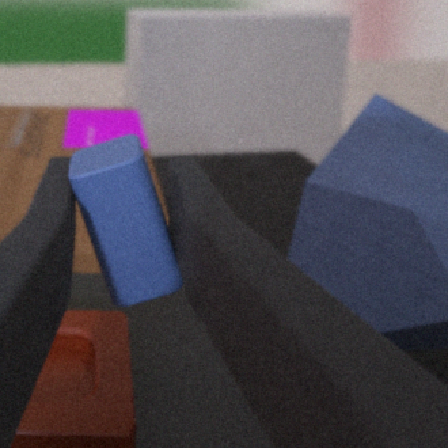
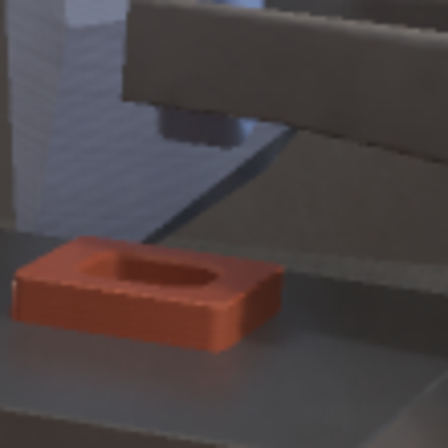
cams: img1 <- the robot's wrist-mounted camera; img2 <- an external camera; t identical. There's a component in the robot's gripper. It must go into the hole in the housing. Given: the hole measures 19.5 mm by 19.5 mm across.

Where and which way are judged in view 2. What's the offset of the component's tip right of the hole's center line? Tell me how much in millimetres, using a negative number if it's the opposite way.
7
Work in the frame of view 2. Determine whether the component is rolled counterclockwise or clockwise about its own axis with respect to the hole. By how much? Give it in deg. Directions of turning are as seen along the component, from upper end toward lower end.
0°
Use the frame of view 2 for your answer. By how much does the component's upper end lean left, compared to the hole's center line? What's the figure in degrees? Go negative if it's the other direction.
5
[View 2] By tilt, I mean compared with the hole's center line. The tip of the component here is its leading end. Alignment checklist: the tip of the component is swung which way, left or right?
right
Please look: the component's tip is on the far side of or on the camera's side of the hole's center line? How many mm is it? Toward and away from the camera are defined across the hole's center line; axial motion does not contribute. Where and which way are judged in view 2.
Far side, 18 mm
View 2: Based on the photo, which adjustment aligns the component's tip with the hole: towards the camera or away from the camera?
Towards
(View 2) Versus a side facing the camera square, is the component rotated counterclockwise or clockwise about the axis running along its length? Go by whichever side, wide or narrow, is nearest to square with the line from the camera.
Clockwise
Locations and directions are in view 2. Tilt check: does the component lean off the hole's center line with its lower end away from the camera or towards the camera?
Away
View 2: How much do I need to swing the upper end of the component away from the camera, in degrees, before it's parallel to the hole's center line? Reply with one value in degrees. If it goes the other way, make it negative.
18
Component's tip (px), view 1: (146, 278)
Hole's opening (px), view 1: (48, 361)
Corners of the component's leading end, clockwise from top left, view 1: (113, 269), (174, 251), (184, 289), (115, 310)
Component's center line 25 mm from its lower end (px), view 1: (107, 164)
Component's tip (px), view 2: (209, 124)
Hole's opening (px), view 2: (150, 269)
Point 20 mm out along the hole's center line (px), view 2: (161, 142)
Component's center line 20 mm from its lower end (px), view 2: (208, 10)
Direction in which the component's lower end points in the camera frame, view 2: [0.06, 0.83, 0.55]
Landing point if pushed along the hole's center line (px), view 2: (197, 248)
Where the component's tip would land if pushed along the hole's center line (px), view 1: (143, 369)
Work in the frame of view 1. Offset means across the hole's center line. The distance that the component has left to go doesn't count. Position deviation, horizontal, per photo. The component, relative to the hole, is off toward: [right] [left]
Right
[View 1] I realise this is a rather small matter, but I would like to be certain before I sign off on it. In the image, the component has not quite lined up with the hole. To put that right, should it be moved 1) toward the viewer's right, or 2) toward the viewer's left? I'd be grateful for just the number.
2
